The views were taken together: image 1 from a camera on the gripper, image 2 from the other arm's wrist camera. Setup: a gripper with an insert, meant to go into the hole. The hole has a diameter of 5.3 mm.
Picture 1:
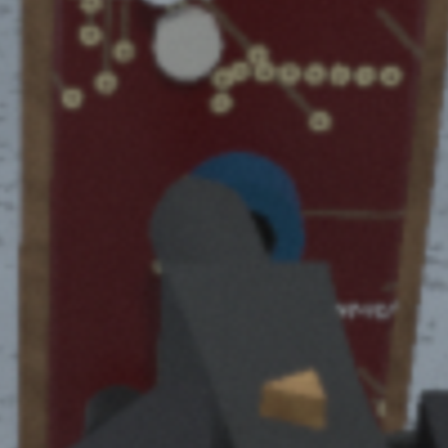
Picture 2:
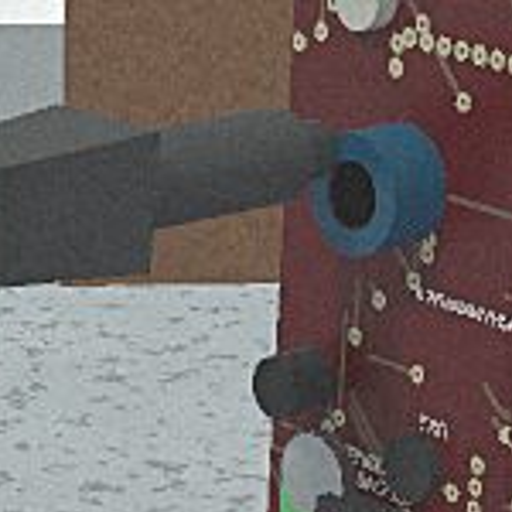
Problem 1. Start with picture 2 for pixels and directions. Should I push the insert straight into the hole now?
Not yet. Swing the insert's back end 7 degrees away from the viewer, pivoting on its tip. Move the insert 4.3 mm toward the bottom of the picture and 2.5 mm toward the viewer. Then push it straight in.
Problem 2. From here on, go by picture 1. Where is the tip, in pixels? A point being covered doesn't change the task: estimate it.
[191, 204]
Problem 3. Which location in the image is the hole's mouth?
[240, 241]
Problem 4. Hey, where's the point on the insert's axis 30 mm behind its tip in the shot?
[253, 371]
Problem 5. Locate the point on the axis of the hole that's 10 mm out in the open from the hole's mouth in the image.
[244, 299]
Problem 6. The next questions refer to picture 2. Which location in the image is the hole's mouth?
[351, 195]
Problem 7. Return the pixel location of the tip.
[317, 147]
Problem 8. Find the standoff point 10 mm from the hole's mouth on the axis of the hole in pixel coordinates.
[259, 217]
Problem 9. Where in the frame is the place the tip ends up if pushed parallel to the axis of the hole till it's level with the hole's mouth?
[321, 147]
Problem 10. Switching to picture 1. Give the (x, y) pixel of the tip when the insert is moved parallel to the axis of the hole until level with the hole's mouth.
[191, 202]
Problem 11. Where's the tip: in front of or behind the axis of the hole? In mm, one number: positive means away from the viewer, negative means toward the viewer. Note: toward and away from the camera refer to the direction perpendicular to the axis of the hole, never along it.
-3.5
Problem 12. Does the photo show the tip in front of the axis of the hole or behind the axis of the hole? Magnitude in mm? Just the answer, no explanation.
In front, 3.5 mm
